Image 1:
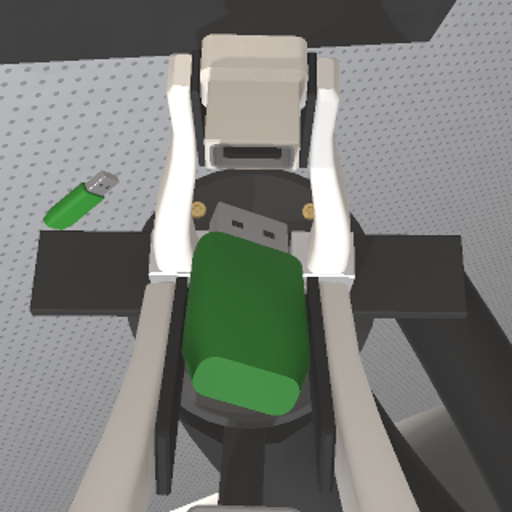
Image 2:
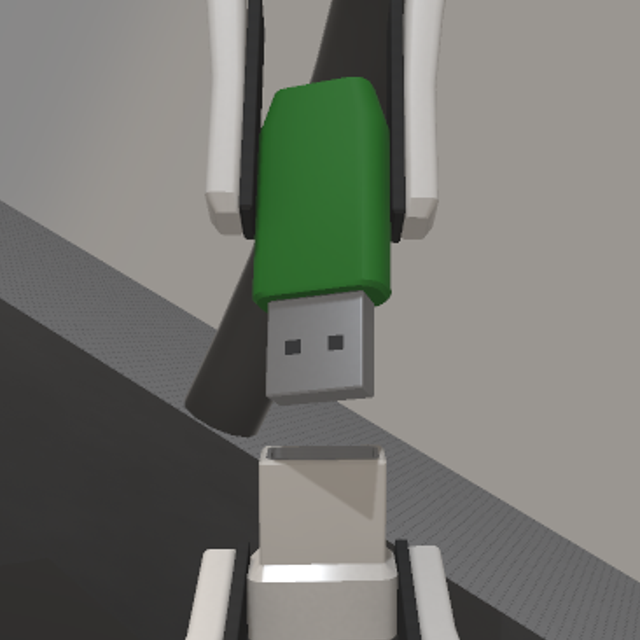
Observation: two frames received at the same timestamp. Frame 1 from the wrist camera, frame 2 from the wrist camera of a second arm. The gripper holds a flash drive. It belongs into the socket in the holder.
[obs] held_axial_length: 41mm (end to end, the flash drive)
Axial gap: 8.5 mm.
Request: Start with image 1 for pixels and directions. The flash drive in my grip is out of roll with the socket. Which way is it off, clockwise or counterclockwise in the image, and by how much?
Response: Clockwise, by 20.2°.
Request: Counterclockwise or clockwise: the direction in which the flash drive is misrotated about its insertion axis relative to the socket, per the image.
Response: clockwise
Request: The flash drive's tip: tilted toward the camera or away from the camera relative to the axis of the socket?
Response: Away
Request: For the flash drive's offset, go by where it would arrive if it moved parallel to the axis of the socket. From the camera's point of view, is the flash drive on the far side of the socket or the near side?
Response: The far side
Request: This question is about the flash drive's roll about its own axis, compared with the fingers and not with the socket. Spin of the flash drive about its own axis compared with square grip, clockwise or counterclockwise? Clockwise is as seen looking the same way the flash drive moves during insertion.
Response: Clockwise
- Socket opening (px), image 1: x=252, y=156
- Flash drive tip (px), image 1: x=248, y=223
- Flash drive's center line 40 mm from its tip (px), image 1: x=246, y=382
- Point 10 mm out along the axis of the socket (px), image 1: x=250, y=207
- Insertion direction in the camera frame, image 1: [-0.02, -0.77, 0.64]
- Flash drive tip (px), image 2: x=319, y=397
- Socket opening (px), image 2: x=323, y=452
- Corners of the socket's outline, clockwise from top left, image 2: x=272, y=448, x=373, y=447, x=375, y=457, x=270, y=458
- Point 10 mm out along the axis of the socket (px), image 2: x=323, y=373
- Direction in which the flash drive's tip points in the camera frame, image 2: [0.01, 0.94, -0.33]
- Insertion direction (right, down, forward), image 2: [-0.01, 0.99, 0.16]
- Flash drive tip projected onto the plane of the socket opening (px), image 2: x=319, y=468
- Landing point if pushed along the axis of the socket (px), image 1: x=249, y=181
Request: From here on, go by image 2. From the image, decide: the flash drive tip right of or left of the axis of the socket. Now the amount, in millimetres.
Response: Left, 0.4 mm
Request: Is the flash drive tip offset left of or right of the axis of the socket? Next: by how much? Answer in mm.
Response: Left, 0.4 mm
